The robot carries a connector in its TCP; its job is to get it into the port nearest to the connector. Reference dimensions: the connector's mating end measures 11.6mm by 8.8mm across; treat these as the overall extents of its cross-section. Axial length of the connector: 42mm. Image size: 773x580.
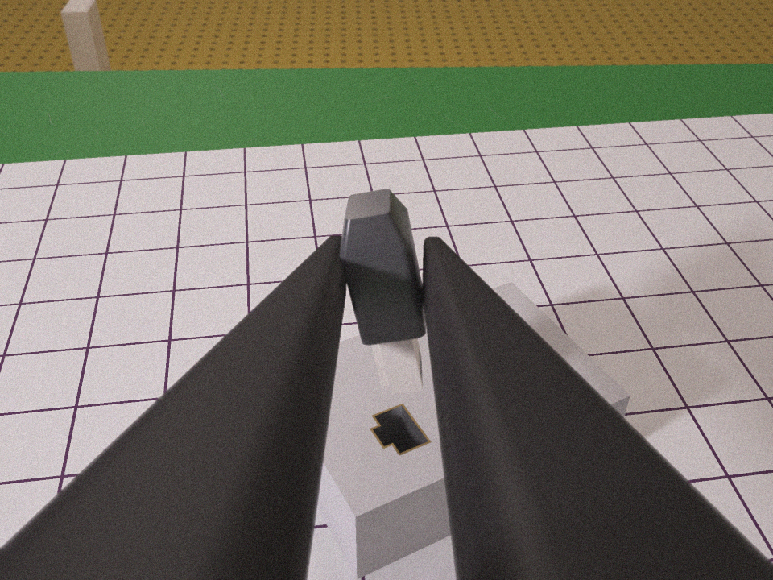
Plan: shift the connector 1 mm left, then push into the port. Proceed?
Not yet. Swing the connector's tail end 12 degrees right and 6 degrees towards the camera, pivoting on its tip. Twist it 28 degrees counterclockwise, as seen from its tail end. Then make that move, and guide it straight in.
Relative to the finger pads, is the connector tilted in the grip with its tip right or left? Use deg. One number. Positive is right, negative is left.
11
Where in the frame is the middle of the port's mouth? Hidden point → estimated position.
[400, 428]
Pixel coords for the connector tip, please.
[407, 376]
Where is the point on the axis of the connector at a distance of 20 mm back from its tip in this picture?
[389, 299]
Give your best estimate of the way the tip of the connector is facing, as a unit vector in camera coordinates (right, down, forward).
[0.19, 0.83, 0.52]
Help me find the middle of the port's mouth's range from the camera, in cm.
18.6 cm
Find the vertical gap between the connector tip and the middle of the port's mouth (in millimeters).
16
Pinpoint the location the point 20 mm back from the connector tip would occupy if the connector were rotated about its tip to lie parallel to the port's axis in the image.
[409, 304]
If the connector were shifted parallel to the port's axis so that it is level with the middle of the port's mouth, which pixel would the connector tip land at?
[405, 427]
